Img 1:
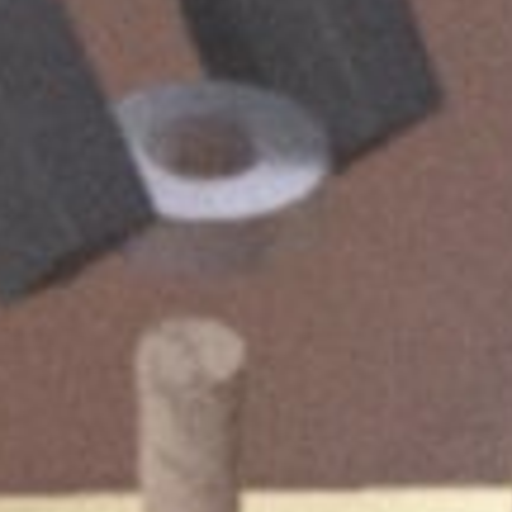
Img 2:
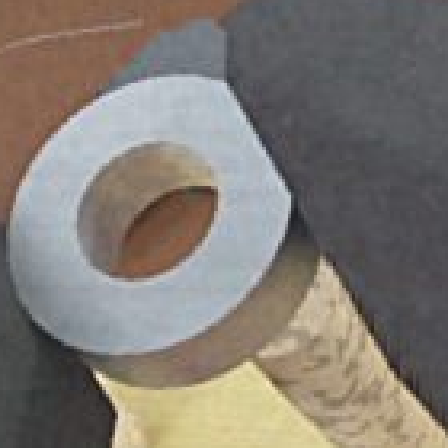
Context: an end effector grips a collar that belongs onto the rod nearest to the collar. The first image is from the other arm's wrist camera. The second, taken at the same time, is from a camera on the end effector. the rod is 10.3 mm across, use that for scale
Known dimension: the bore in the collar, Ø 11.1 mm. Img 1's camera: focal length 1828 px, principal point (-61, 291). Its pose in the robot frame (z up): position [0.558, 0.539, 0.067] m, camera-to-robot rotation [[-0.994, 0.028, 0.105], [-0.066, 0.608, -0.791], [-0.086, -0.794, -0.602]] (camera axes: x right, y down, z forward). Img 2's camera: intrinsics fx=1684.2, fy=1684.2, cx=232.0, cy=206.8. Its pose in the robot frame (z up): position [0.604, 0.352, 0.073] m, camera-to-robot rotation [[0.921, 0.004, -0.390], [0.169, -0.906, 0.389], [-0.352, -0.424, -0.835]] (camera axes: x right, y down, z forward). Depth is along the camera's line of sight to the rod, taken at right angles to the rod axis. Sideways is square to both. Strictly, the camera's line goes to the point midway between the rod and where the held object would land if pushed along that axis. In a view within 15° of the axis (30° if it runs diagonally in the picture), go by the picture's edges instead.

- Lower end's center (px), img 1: (204, 208)
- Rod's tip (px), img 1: (190, 351)
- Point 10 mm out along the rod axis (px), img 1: (190, 269)
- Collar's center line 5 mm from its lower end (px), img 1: (205, 164)
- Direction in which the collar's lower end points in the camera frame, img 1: [0.07, 0.78, 0.62]
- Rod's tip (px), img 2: (274, 297)
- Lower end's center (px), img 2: (184, 251)
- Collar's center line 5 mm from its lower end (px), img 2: (157, 222)
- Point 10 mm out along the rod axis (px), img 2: (232, 248)
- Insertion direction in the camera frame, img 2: [0.35, 0.42, 0.83]
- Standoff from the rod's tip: 15.2 mm
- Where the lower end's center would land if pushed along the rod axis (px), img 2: (253, 325)
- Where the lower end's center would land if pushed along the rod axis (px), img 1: (203, 335)
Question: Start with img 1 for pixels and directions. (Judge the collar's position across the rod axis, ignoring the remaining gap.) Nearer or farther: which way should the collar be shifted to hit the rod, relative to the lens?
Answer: Nearer
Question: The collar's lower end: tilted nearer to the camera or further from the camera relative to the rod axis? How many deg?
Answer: 1° further
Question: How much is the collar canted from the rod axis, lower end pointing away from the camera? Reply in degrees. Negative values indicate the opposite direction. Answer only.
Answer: 1
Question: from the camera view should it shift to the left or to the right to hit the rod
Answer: to the left
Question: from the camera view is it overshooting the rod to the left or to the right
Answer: to the right
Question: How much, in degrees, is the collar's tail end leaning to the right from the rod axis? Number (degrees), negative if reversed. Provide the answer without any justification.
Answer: 1
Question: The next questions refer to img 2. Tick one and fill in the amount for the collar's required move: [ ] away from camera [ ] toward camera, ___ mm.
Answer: Away from camera, 0.6 mm
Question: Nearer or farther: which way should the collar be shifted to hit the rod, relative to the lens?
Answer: Farther
